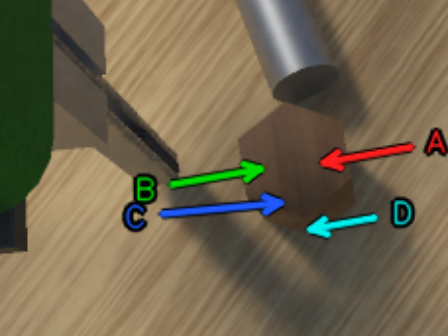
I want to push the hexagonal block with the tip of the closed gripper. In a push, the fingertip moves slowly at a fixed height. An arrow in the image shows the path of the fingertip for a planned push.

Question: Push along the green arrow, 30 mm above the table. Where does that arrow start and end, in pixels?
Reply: From (172, 184) to (260, 169)

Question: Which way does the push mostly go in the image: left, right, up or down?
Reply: right

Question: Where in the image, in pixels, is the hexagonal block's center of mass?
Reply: (300, 172)

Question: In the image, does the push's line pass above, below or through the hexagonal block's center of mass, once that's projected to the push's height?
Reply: Through it

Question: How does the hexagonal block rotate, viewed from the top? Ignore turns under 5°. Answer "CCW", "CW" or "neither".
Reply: neither
